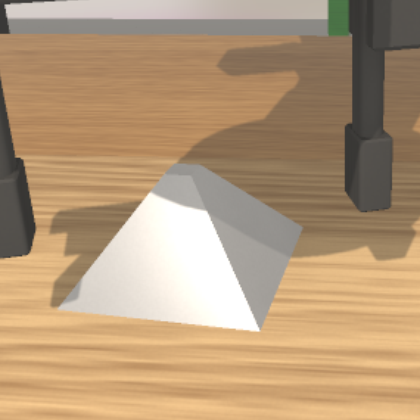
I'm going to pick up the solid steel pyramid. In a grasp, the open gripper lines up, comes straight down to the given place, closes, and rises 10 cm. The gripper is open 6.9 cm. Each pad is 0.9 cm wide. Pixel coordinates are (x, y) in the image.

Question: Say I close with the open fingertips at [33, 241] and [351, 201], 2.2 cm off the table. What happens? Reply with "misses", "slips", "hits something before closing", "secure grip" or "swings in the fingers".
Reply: misses
